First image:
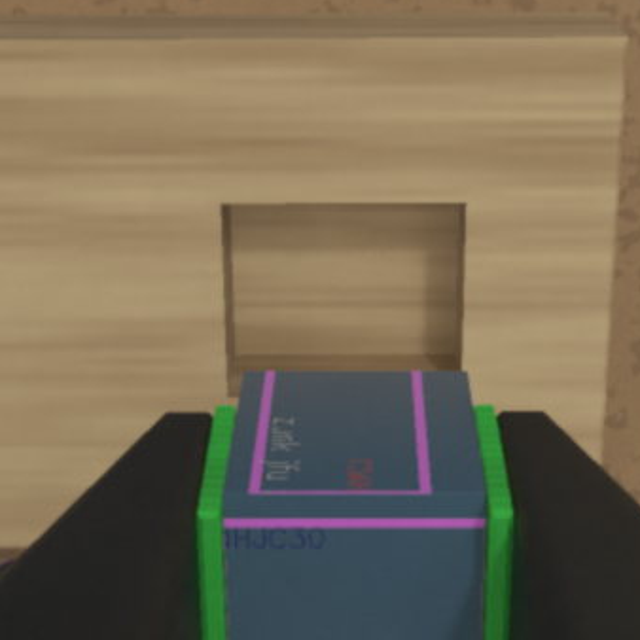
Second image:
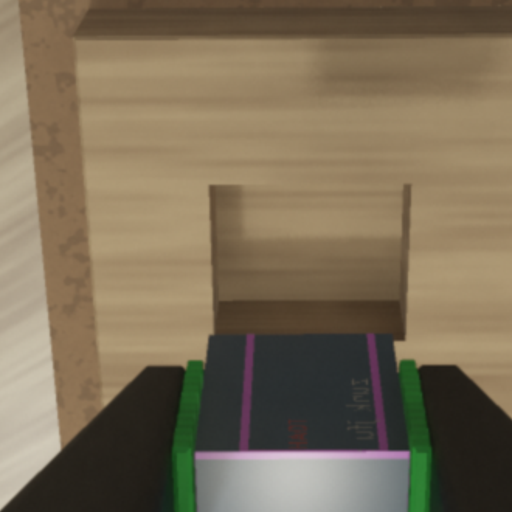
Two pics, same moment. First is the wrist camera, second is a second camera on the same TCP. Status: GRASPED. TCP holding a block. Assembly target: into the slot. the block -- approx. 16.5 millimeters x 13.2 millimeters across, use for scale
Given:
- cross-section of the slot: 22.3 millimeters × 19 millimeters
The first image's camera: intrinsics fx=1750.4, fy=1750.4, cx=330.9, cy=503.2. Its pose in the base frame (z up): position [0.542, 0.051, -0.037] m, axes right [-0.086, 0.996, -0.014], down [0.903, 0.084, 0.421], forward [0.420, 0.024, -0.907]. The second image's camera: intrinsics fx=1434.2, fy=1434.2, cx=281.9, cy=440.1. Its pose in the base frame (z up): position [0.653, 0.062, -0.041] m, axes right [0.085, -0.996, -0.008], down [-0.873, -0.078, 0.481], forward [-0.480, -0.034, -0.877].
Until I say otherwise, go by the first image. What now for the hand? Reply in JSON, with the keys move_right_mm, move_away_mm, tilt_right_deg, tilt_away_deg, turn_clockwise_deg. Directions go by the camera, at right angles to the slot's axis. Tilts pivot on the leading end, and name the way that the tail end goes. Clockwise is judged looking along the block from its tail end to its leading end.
{"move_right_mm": -1.2, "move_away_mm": -0.5, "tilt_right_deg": 0, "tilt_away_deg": 0, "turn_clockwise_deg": 0}
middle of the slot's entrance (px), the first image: (343, 302)
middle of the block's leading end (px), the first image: (355, 452)
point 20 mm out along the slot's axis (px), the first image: (342, 379)
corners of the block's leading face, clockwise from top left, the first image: (243, 370), (467, 370), (463, 531), (248, 531)
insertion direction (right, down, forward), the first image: [0.01, -0.42, 0.91]
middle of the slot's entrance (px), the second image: (309, 265)
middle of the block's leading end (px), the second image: (300, 399)
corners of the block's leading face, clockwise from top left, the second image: (208, 334), (392, 333), (388, 460), (213, 461)
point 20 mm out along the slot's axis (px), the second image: (311, 339)
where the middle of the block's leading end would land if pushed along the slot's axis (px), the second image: (299, 260)
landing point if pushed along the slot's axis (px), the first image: (356, 307)
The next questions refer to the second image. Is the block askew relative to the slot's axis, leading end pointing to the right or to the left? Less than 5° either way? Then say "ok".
ok
